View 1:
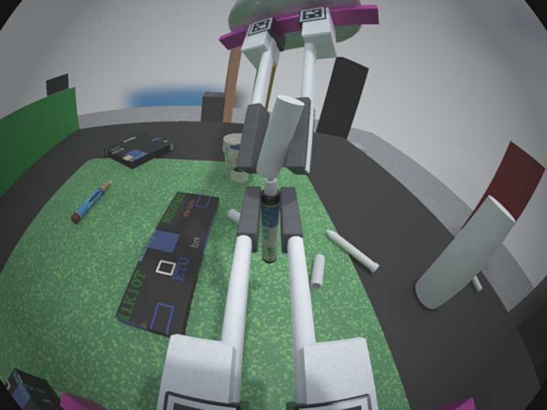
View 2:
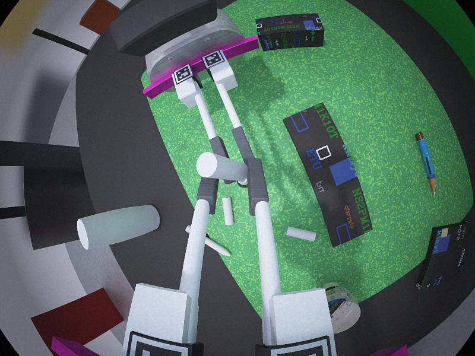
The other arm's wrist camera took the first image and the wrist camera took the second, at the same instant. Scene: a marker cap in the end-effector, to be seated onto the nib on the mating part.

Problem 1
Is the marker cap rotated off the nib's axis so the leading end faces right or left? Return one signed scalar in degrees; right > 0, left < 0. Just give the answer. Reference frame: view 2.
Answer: 14.7

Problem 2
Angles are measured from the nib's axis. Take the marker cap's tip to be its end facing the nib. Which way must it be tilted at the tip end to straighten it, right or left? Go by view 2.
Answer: left

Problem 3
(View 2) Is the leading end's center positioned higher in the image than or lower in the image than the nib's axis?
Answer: higher
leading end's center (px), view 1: (267, 172)
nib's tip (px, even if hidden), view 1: (271, 170)
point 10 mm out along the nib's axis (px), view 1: (271, 152)
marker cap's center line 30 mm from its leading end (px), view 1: (286, 114)
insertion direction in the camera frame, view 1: [-0.02, 0.78, 0.63]
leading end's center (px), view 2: (240, 171)
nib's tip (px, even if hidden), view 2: (240, 178)
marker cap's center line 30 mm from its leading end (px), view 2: (214, 166)
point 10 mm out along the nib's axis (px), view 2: (237, 177)
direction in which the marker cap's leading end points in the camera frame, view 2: [0.44, 0.06, 0.90]
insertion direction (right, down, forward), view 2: [0.19, 0.08, 0.98]
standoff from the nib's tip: 1.5 mm
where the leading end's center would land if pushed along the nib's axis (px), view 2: (241, 172)
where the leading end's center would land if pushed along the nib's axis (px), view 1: (267, 174)

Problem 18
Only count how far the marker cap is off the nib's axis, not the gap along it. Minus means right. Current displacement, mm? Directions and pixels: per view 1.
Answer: 1.8 mm
